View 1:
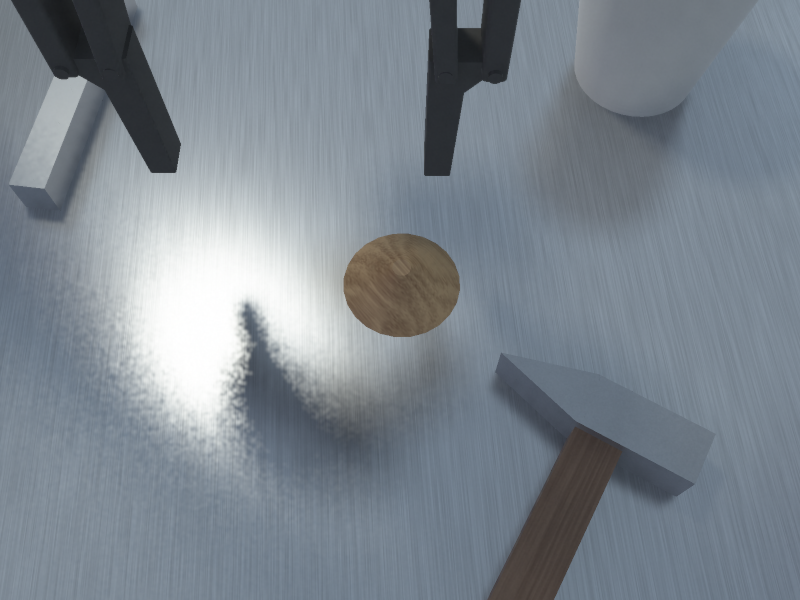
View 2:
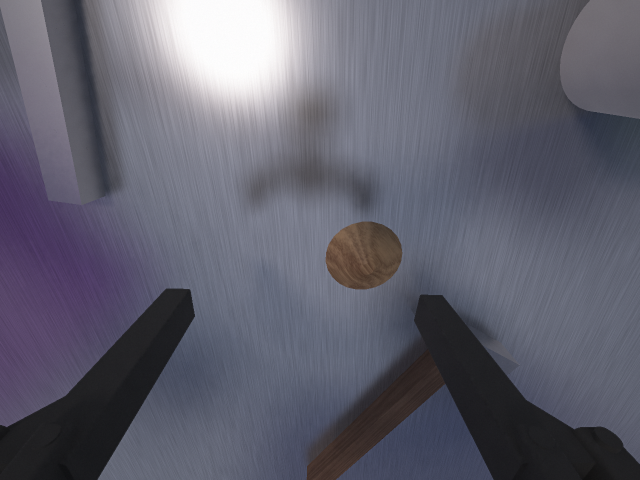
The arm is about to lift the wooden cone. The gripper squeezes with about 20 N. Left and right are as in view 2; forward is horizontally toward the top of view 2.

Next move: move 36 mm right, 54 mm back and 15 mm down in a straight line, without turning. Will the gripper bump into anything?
No
